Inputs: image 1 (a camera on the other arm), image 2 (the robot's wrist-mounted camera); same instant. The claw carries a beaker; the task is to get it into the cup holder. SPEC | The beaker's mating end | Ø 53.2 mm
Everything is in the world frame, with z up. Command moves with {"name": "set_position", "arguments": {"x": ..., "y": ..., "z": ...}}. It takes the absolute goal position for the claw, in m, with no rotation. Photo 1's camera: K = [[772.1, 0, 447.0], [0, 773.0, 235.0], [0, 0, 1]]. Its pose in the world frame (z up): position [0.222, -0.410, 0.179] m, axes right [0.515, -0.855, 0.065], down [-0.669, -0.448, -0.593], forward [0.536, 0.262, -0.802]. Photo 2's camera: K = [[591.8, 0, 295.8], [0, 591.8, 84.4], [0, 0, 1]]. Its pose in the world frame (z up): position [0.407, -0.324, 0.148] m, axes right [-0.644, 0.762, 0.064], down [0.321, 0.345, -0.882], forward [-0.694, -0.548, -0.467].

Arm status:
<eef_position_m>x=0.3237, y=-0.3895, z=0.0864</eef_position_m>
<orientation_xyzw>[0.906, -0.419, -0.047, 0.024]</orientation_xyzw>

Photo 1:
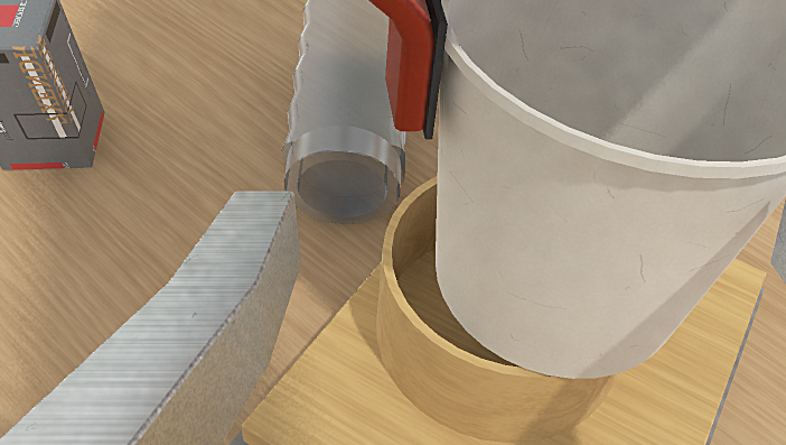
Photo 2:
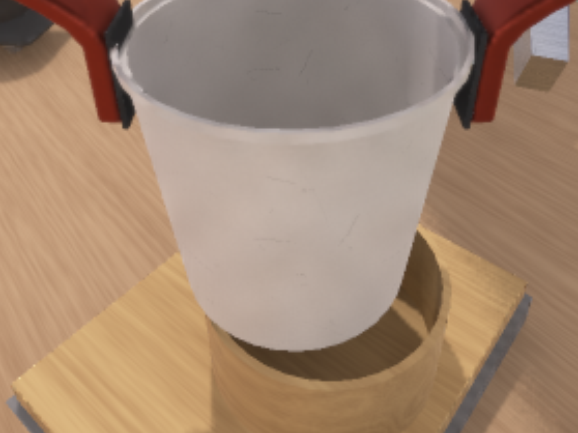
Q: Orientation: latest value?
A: [0.906, -0.419, -0.047, 0.024]
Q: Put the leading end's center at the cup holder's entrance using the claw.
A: {"name": "set_position", "arguments": {"x": 0.3226, "y": -0.3808, "z": 0.0857}}
